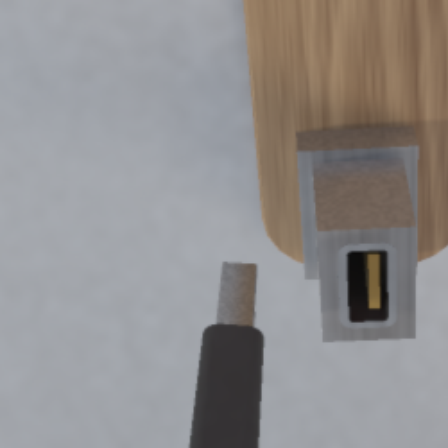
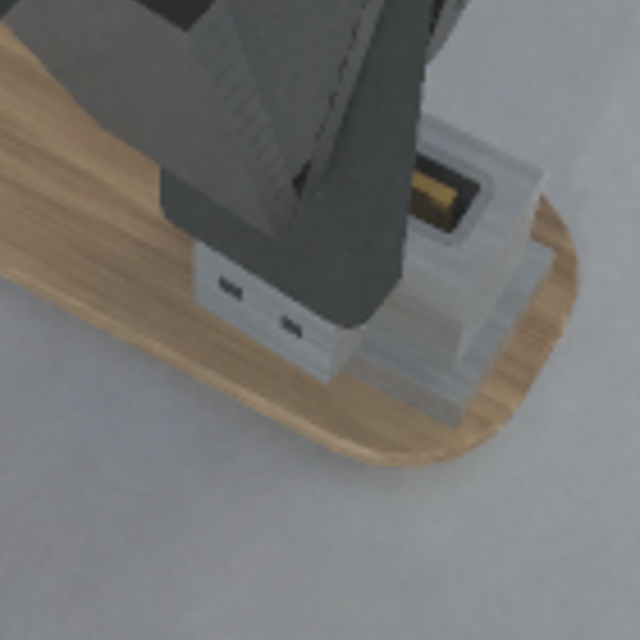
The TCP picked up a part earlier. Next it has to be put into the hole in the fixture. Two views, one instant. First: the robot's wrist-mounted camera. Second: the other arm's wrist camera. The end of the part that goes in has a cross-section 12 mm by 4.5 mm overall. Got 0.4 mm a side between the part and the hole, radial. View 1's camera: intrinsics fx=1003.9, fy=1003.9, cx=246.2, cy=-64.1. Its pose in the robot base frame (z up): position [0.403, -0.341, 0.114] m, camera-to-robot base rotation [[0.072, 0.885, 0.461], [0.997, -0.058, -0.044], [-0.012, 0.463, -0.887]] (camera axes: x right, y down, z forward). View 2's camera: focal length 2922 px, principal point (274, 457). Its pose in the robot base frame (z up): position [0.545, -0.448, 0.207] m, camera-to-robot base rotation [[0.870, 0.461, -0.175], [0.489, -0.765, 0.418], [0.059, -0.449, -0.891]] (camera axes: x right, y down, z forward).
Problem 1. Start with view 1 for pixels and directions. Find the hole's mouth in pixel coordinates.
(367, 286)
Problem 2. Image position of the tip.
(238, 296)
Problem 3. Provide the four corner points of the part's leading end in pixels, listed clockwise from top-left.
(222, 260), (257, 262), (254, 331), (220, 328)
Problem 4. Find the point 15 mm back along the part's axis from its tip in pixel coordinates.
(230, 395)
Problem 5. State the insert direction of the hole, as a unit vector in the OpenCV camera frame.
[0.01, -0.46, 0.89]
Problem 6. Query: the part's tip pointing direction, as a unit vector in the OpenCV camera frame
[0.06, -0.44, 0.90]
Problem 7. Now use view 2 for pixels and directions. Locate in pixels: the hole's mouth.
(393, 173)
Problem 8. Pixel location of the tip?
(277, 322)
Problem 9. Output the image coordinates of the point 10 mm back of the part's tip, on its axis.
(280, 255)
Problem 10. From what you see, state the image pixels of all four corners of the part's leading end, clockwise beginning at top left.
(229, 259), (362, 342), (327, 387), (193, 302)
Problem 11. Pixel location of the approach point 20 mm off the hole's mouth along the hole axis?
(420, 20)
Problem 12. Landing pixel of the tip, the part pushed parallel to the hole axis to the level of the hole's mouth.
(276, 332)
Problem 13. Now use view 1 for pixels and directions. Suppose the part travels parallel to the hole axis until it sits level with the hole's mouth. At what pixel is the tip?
(238, 287)
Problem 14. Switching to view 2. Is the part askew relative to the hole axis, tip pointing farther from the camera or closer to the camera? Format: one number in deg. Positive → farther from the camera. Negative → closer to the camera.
+1.7
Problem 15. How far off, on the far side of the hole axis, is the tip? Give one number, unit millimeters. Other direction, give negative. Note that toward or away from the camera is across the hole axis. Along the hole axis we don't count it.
-15.3
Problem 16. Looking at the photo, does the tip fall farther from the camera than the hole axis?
no
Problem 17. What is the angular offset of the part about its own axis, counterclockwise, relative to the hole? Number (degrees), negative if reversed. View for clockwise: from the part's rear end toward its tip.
-5.7
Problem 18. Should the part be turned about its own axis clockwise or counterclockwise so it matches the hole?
counterclockwise
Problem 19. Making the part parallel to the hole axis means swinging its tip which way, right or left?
left
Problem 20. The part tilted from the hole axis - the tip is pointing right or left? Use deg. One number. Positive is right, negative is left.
+2.2
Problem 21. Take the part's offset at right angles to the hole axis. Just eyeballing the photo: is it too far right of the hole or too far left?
It's too far left.
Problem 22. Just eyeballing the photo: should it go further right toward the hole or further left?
It should go further right.
